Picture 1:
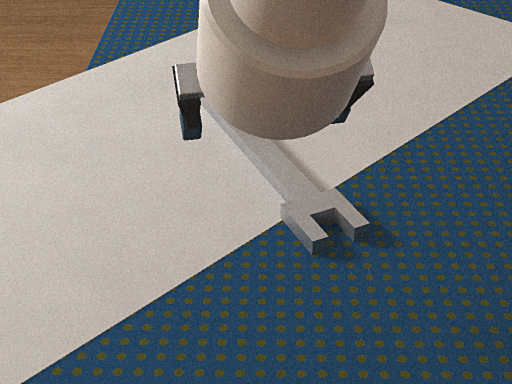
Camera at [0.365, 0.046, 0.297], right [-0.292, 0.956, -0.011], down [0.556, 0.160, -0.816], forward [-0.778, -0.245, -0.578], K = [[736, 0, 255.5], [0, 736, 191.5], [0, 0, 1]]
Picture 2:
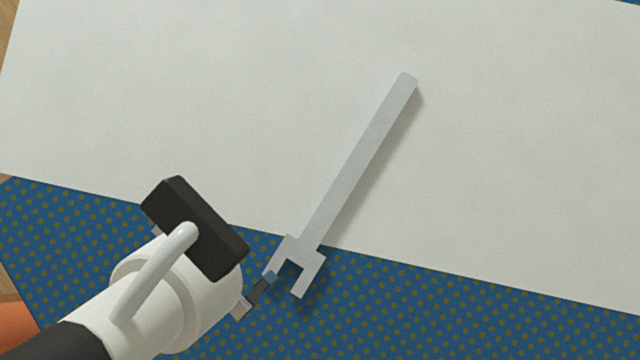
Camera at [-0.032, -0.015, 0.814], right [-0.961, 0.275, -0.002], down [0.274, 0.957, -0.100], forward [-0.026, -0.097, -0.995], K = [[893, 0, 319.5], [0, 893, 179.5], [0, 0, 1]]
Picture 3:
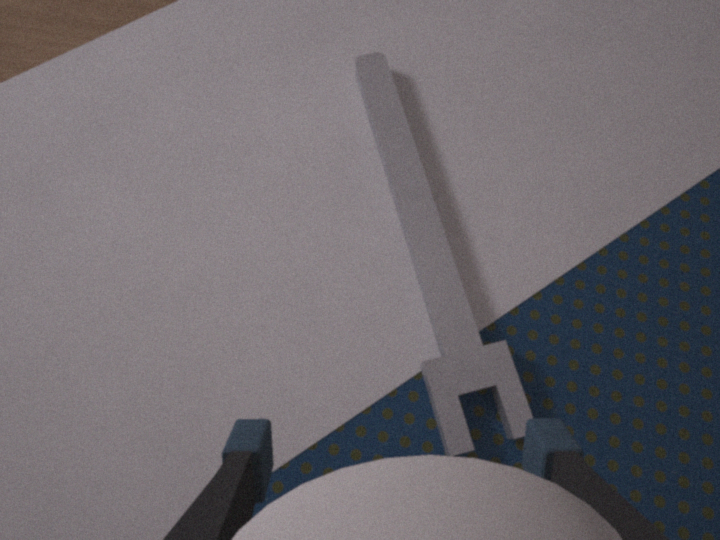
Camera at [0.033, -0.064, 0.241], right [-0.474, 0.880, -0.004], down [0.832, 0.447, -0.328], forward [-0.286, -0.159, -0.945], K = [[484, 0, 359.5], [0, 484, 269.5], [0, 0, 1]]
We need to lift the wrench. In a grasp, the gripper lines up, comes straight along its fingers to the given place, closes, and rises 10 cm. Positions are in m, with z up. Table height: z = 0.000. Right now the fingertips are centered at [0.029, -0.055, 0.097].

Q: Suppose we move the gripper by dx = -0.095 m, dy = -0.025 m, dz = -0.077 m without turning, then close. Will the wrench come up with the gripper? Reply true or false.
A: false
